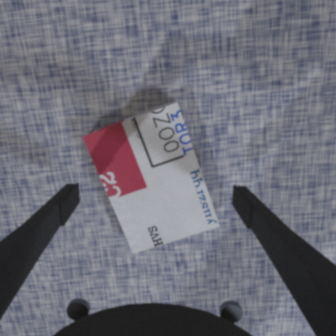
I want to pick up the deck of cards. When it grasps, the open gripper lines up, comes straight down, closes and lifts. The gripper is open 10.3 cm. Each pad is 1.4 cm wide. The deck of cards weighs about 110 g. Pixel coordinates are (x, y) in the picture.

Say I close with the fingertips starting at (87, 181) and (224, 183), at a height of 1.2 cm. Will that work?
Yes.
